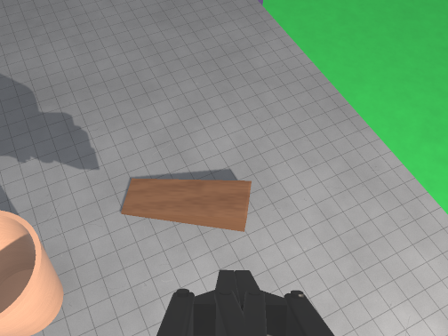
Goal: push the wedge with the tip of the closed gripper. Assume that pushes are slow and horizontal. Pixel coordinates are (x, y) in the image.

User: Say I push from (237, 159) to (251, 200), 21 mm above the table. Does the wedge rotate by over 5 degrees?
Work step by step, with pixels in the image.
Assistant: In the image, it goes mostly down.
The center of mass is at (202, 202). Projected to the push's height, it's at (201, 195).
The push's line passes right of the center of mass.
Pushing down, right of the center of mass, turns it clockwise.
Answer: Yes.
